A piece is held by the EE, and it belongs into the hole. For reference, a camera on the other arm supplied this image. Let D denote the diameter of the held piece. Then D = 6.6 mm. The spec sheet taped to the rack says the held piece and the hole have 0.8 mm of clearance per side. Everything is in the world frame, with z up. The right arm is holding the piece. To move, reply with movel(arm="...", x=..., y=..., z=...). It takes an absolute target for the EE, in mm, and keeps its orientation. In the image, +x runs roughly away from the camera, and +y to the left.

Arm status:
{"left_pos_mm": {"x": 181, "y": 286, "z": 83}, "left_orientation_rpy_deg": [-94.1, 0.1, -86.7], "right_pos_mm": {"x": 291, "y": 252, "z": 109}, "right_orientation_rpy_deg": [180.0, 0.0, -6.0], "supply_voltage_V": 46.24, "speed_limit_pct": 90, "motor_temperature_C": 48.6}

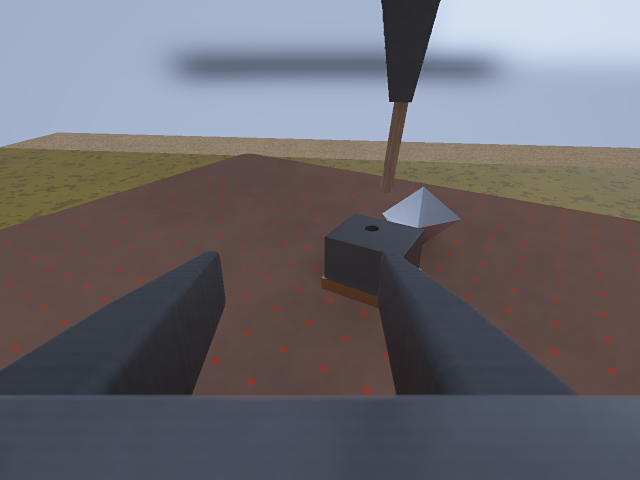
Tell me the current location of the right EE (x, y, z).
{"x": 291, "y": 252, "z": 109}
